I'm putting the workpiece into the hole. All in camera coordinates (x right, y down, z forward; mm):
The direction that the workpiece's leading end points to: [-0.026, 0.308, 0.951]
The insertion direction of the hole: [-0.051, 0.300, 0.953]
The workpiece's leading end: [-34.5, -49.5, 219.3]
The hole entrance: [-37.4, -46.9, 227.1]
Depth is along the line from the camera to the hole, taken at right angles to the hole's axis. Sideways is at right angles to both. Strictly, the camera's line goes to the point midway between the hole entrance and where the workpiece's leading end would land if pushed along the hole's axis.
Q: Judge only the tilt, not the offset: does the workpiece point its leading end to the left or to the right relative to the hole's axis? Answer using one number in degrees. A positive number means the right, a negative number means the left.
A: +1
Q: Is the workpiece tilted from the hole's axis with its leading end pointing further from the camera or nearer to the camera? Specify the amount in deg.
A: 1° nearer
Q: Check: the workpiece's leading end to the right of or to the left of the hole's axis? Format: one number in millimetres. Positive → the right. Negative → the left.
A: +2.5
